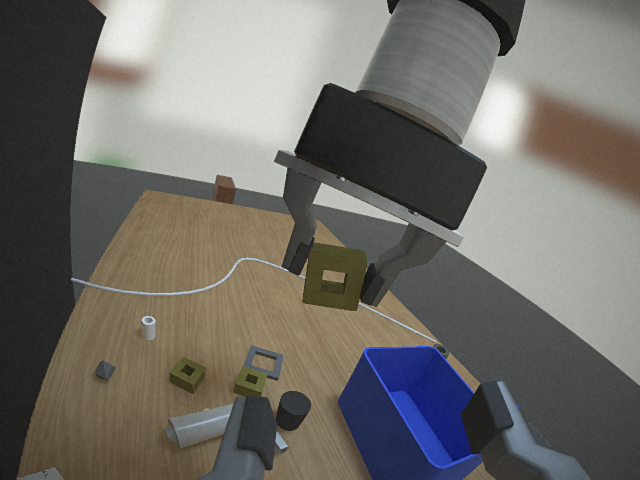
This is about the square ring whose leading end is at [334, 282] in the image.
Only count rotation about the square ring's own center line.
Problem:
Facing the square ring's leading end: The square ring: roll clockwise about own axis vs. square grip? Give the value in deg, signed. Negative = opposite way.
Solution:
-15
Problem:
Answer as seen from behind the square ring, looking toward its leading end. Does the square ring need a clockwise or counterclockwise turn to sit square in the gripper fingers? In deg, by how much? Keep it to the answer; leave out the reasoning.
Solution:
15 degrees counterclockwise
